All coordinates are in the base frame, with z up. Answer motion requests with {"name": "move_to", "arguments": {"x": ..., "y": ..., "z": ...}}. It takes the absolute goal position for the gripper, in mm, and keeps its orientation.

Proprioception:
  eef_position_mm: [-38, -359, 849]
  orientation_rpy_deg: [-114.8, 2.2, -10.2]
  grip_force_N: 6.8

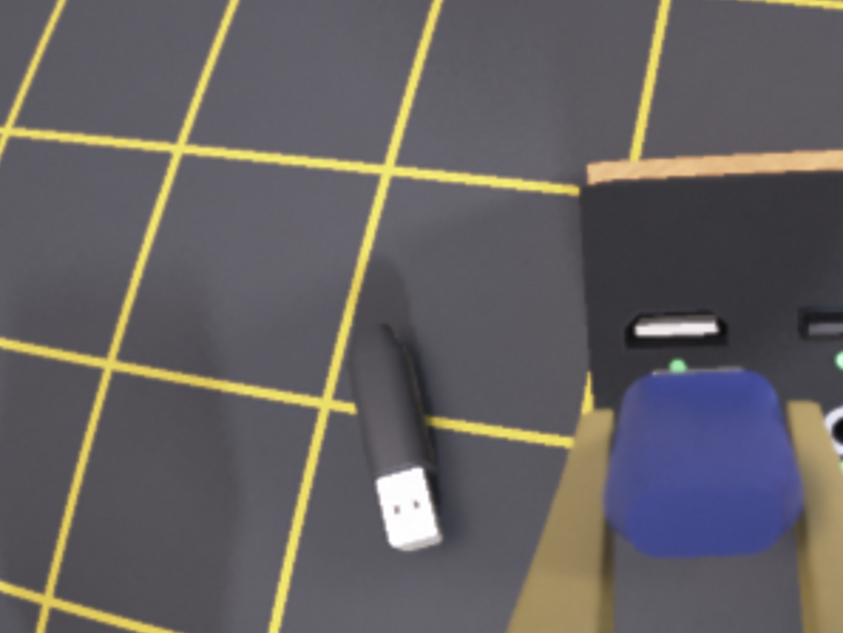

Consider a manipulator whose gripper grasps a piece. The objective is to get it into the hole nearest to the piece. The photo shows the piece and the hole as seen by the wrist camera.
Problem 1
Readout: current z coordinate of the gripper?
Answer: 849
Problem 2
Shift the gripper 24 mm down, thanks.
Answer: {"name": "move_to", "arguments": {"x": -38, "y": -359, "z": 825}}
